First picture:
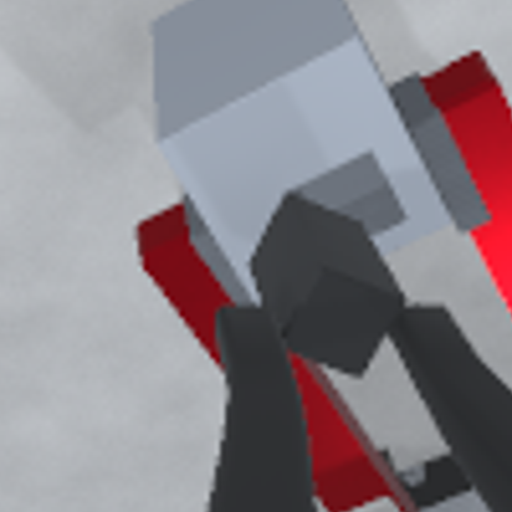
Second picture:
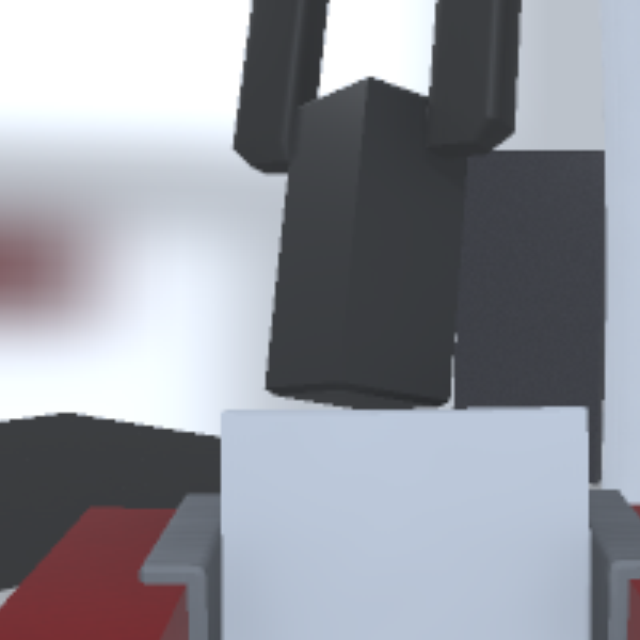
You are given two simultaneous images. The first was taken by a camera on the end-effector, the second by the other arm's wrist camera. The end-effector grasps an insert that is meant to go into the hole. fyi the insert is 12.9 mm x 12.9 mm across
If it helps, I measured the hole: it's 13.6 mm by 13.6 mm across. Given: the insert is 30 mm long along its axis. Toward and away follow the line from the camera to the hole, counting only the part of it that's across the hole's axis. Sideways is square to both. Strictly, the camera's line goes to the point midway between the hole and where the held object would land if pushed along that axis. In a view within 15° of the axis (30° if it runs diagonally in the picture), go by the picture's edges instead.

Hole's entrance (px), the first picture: (349, 205)
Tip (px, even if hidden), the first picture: (303, 241)
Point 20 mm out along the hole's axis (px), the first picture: (370, 270)
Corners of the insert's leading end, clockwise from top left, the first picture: (286, 194), (354, 222), (320, 286), (253, 260)
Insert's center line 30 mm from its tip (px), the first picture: (340, 323)
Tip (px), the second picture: (355, 401)
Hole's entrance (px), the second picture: (443, 411)
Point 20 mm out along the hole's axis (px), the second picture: (440, 210)
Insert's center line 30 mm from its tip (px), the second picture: (381, 110)
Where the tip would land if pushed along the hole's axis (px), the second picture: (355, 411)
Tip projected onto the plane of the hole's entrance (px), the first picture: (302, 238)

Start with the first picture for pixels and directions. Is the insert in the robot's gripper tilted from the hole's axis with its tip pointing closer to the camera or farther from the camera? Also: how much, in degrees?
Farther, 6 degrees

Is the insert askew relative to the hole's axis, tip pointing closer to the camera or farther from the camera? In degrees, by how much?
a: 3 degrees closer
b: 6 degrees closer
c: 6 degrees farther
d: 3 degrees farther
c

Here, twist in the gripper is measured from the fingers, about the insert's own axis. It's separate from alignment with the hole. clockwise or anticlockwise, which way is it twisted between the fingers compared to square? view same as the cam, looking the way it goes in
clockwise

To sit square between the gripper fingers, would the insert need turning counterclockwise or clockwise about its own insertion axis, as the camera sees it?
Counterclockwise

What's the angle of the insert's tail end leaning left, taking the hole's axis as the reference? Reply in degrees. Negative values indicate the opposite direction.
-4

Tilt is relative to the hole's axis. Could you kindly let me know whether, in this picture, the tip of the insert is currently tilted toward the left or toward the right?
The tip is tilted toward the left.

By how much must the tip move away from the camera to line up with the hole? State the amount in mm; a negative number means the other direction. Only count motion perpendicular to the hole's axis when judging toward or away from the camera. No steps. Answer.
-3

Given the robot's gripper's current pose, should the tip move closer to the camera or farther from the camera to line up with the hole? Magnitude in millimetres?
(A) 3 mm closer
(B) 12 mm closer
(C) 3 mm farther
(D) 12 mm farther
A

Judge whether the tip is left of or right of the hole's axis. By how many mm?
Left, 8 mm

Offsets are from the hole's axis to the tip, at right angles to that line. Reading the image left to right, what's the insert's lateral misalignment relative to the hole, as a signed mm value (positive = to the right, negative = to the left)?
-8 mm
